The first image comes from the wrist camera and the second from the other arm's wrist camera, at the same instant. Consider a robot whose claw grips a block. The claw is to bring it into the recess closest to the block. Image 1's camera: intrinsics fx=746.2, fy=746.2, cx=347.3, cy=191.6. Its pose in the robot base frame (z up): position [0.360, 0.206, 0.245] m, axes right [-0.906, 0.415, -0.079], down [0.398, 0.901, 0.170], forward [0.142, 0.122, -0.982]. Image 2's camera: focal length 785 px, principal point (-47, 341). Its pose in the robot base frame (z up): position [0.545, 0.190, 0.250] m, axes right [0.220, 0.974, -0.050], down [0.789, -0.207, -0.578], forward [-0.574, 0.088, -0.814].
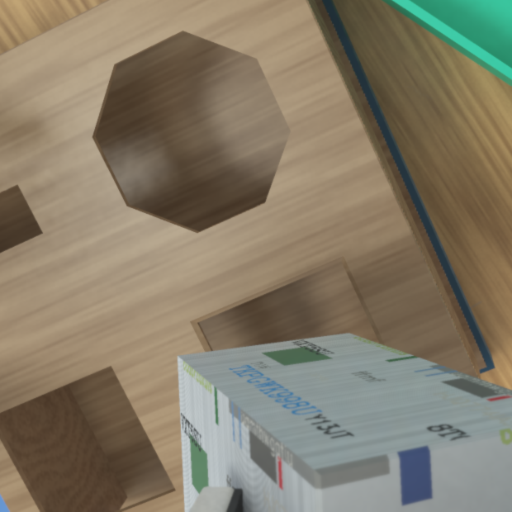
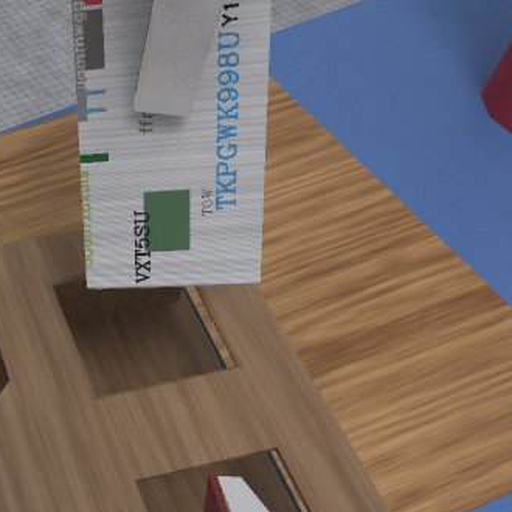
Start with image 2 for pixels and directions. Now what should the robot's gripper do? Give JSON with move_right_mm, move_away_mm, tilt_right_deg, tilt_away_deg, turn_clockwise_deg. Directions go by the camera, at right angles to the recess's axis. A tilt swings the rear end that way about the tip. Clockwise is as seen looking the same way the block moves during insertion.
{"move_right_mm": -3.6, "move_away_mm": 2.2, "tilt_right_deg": 14, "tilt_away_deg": -28, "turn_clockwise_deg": -24}
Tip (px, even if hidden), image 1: (270, 432)
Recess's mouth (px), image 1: (301, 364)
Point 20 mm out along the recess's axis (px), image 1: (290, 397)
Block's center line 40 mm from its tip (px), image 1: (343, 493)
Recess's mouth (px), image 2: (141, 321)
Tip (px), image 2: (170, 260)
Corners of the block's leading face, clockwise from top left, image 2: (100, 241), (242, 235), (257, 284), (89, 289)
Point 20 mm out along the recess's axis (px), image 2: (151, 278)
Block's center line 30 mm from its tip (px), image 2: (169, 146)
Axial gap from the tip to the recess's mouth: 31 mm
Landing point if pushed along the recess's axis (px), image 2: (151, 330)
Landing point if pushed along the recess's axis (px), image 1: (292, 375)
